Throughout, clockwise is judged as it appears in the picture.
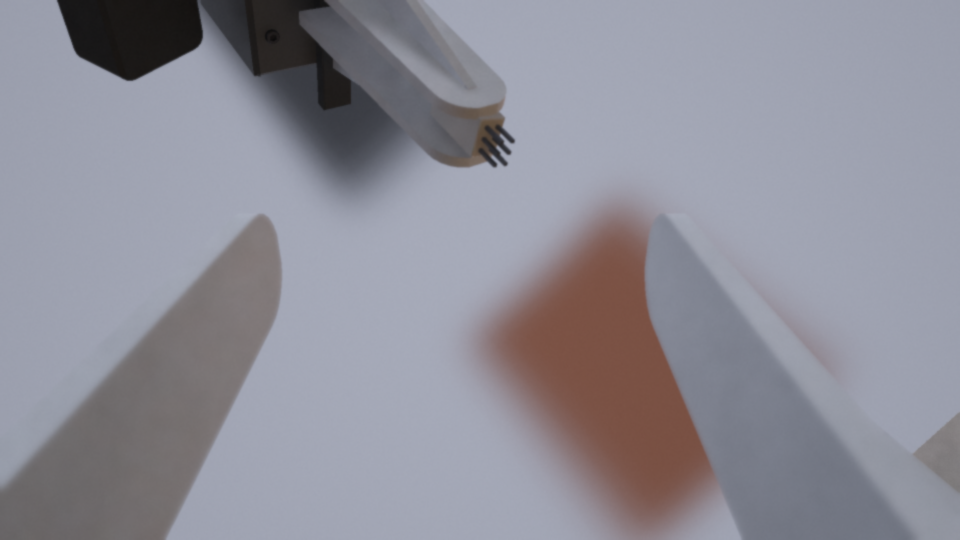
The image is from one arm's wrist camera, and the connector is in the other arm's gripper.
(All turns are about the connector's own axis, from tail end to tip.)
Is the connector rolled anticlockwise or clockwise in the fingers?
clockwise
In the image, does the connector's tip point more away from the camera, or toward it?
toward
